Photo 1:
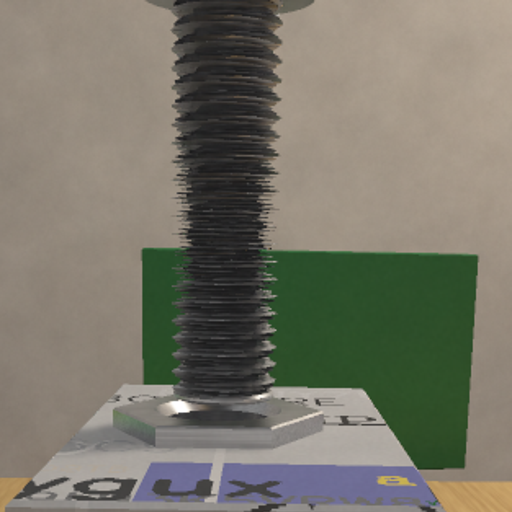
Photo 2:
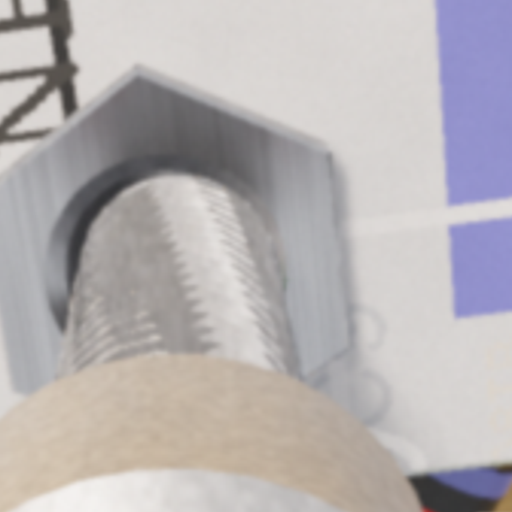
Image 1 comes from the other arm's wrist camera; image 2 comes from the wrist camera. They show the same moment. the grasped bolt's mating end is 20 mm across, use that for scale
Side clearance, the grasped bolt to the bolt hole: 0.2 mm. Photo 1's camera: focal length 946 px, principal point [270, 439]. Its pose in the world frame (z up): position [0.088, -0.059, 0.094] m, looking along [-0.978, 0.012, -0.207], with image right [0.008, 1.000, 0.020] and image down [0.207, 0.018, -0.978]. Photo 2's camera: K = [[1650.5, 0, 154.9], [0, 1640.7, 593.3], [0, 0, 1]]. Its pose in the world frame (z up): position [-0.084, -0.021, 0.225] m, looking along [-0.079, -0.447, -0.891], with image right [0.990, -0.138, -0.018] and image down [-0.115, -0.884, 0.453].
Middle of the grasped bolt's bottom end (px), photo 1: [223, 397]
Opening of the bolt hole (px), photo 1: [218, 409]
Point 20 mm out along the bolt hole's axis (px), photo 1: [219, 305]
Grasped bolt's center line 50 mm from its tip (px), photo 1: [226, 123]
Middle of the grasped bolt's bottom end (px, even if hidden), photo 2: [178, 271]
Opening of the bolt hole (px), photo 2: [165, 276]
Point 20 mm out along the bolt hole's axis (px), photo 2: [162, 338]
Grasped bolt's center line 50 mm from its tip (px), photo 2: [177, 464]
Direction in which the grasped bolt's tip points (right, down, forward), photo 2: [0.01, -0.45, 0.89]
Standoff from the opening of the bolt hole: 2.6 mm
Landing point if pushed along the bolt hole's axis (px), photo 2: [178, 264]
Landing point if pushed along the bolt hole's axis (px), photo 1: [223, 410]
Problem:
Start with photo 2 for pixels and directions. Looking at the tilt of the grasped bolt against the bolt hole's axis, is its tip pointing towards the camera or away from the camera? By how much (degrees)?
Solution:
0°
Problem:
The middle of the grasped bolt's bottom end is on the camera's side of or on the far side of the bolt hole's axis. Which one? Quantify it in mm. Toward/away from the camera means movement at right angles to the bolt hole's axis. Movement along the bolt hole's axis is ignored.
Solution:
Camera's side, 1.3 mm
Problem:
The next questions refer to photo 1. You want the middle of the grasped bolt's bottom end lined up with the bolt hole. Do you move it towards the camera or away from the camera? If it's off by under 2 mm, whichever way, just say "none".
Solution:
none
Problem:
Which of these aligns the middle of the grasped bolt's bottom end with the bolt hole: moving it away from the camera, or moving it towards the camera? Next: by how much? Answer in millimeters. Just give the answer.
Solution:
Away, 1.5 mm
